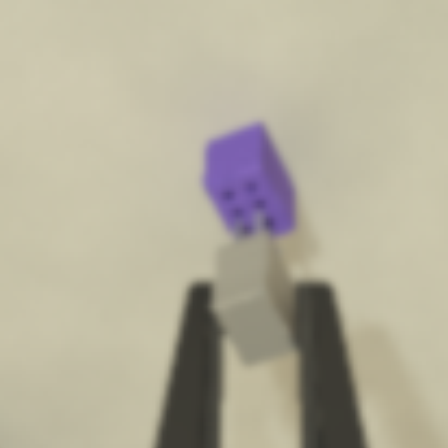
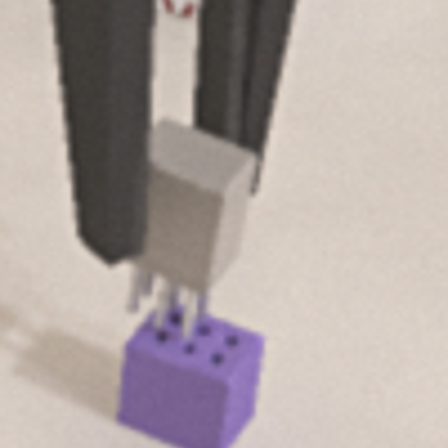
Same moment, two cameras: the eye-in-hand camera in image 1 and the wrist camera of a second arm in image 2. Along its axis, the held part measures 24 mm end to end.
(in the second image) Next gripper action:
Tilt the held part's back end 3 degrees to the left and 2 degrees further from the camera, pivoting on its tip. Move the held part 3.6 mm to the right and 1.9 mm nearer to the camera. Then guide it straight in.
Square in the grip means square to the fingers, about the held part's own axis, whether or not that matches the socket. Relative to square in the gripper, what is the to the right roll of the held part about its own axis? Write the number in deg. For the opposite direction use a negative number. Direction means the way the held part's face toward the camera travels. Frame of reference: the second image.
+23
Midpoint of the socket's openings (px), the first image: (249, 210)
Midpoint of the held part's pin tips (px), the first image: (258, 236)
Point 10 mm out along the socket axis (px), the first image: (248, 249)
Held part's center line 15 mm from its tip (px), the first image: (256, 293)
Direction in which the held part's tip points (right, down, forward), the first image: [0.01, -0.58, 0.81]
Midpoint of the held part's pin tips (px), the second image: (165, 313)
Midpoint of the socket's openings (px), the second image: (195, 337)
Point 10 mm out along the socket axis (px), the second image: (203, 271)
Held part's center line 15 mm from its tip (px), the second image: (182, 216)
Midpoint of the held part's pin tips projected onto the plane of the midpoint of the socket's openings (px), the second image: (164, 323)
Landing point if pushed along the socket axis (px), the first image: (258, 230)
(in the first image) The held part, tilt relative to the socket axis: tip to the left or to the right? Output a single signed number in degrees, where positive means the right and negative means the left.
0
